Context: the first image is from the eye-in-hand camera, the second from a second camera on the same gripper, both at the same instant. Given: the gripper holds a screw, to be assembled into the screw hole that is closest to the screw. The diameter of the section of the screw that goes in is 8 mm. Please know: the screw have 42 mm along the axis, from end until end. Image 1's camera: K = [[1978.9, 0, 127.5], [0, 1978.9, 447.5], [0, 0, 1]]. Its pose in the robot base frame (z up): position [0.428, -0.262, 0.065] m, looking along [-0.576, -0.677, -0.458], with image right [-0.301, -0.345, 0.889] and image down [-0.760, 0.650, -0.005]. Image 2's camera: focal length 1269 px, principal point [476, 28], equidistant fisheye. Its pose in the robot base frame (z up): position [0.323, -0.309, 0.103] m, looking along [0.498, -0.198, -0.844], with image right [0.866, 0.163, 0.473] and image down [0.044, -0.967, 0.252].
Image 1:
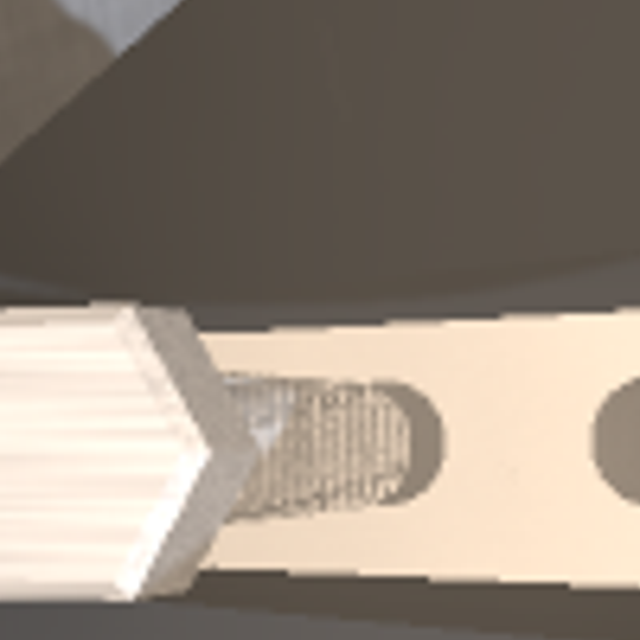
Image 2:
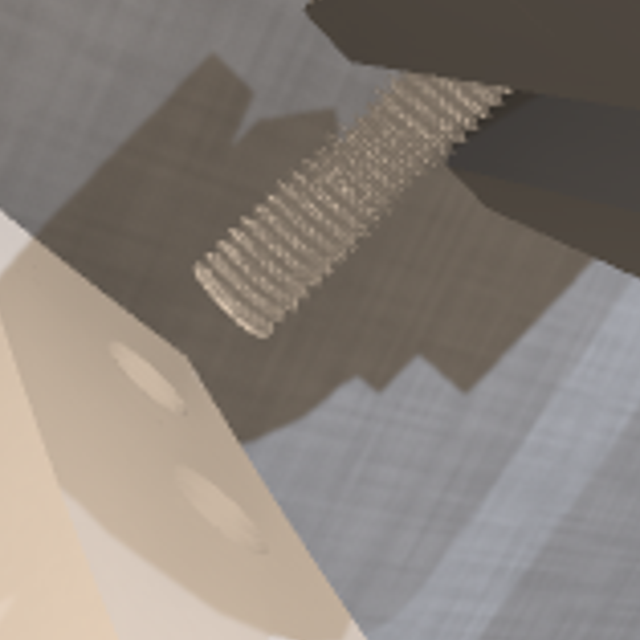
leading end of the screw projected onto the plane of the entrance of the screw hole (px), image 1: [399, 442]
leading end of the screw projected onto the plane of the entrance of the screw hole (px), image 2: [151, 384]
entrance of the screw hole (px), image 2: [148, 378]
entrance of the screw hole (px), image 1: [385, 443]
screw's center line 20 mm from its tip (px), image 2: [416, 117]
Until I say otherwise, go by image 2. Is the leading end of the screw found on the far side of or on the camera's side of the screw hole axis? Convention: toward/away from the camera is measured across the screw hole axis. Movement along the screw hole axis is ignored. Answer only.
camera's side
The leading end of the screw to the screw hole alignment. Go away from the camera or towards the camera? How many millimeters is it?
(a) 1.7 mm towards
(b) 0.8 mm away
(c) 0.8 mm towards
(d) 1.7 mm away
b
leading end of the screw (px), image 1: [352, 444]
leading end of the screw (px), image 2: [228, 303]
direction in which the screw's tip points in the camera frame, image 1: [0.41, -0.01, 0.91]
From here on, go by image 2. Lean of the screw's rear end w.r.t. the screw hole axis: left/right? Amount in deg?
right, 2°
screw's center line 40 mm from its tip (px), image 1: [71, 452]
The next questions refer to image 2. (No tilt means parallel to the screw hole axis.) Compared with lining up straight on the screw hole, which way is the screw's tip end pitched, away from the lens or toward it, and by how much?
Away from the lens, 2°
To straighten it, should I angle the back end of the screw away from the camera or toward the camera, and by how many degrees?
Away from the camera, 2 degrees
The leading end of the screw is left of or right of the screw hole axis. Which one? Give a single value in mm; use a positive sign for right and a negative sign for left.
+0.5
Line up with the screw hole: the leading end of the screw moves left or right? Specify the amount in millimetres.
left, 0.5 mm
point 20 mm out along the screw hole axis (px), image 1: [265, 448]
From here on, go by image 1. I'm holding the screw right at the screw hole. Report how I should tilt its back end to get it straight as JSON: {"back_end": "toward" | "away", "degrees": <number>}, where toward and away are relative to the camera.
{"back_end": "away", "degrees": 3}
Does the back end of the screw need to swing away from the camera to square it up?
Yes
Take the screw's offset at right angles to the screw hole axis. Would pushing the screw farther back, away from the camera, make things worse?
No
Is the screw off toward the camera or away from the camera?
toward the camera
